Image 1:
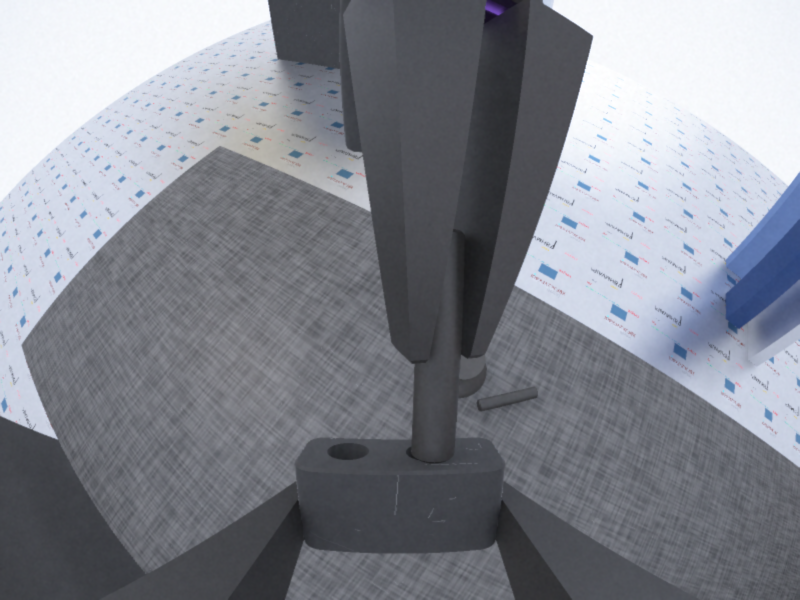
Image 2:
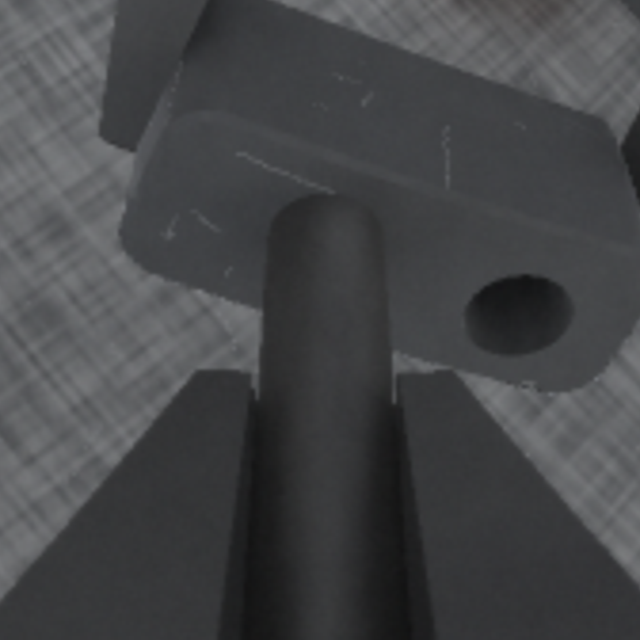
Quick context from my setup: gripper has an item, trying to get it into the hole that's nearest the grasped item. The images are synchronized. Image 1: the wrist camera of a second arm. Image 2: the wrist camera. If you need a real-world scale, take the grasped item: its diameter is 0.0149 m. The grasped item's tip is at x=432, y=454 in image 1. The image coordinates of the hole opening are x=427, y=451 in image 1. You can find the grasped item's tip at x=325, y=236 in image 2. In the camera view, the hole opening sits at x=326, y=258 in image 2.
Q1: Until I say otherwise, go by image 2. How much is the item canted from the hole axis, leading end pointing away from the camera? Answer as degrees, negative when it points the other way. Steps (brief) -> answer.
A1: If it were straight, the item would be seen about 38° from end-on
It's seen about 34° from end-on
Its tail end leans 38 - 34 = 4° nearer to the camera, so its leading end points further from the camera
=> 4
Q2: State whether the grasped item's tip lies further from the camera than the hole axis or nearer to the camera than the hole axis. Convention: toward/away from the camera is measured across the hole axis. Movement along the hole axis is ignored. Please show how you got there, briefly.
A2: Image 2: leading end at x=325, y=236, hole at x=326, y=258
Image 1: leading end at x=432, y=454, hole at x=427, y=451
Let g be the gap along the axis, d the offset away from image 2's camera, and s the offset to the right in image 2
s ≈ 0.0 mm
In image 2 it looks -2.9 mm out along the axis: 0.62 g + 0.78 d = -2.9
In image 1 it looks -1.1 mm out along the axis: 0.91 g + 0.37 d - 0.2 s = -1.1
Solving: g = 0.4 mm, d = -4.1 mm
=> Nearer
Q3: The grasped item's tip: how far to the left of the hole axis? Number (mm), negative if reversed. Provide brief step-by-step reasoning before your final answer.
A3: Leading end at x=325, y=236, hole at x=326, y=258
Gap along the axis ≈ 0.5 mm
Pushed straight in, it lands at x=325, y=233
Its miss has a component of 0.2 px to the left
Scale that way ≈ 7.75 px/mm
Offset = 0.2 / 7.75 = 0.0 mm
=> 0.0
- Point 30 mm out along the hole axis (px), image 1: x=428, y=371
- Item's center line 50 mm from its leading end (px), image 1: x=439, y=311
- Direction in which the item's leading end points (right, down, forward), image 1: [-0.02, 1.00, 0.06]
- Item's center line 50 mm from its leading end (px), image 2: x=325, y=511
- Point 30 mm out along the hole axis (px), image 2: x=326, y=418
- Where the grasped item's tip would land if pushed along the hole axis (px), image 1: x=432, y=456
